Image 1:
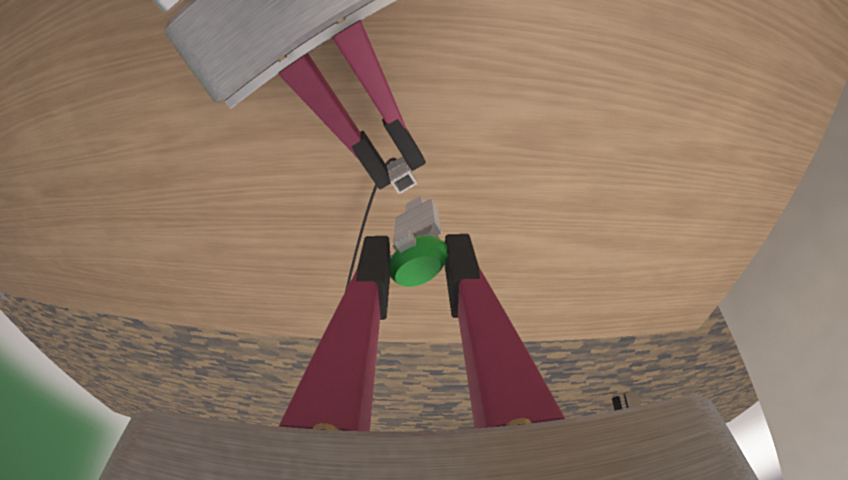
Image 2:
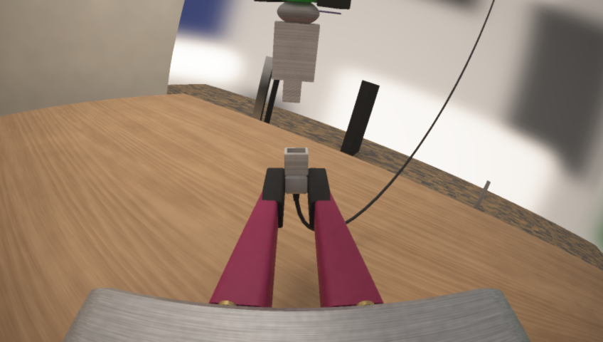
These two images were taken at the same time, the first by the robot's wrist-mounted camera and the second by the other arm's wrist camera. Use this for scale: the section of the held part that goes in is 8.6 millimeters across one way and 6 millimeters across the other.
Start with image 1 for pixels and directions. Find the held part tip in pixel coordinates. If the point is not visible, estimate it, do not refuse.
[416, 203]

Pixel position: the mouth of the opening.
[404, 183]

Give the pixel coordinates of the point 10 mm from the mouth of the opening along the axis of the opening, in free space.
[406, 191]

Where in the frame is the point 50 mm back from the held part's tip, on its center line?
[417, 252]

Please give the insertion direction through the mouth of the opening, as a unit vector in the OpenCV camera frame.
[-0.19, -0.57, 0.80]

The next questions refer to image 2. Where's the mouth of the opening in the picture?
[296, 150]

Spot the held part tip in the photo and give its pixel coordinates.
[291, 100]

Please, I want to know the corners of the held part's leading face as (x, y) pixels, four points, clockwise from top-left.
[283, 97], [299, 98], [299, 103], [282, 101]

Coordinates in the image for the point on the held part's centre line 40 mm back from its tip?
[297, 18]

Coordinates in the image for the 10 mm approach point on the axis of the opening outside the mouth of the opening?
[296, 131]

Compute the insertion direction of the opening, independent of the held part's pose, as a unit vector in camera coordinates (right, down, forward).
[-0.01, 0.91, 0.42]

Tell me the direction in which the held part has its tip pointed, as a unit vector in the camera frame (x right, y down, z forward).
[-0.09, 0.80, 0.59]

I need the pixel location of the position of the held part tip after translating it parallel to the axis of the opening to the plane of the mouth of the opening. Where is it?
[291, 150]

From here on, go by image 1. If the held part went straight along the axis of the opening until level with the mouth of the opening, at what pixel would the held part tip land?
[408, 180]

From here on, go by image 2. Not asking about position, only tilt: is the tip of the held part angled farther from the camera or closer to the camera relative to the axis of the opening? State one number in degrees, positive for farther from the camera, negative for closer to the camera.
12

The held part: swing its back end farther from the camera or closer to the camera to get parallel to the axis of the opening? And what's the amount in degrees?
Farther, 12 deg

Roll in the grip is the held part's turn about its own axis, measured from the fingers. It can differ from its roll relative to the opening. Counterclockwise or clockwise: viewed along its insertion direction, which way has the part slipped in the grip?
It has slipped counterclockwise in the grip.

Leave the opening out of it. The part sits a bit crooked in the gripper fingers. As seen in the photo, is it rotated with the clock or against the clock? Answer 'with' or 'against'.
against

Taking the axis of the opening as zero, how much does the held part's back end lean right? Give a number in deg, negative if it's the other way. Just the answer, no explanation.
4

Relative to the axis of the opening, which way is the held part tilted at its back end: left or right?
Right

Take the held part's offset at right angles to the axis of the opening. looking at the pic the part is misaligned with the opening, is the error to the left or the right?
to the left

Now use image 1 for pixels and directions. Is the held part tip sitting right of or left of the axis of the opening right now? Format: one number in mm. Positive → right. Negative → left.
2.6

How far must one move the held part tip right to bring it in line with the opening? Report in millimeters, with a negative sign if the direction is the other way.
-2.6
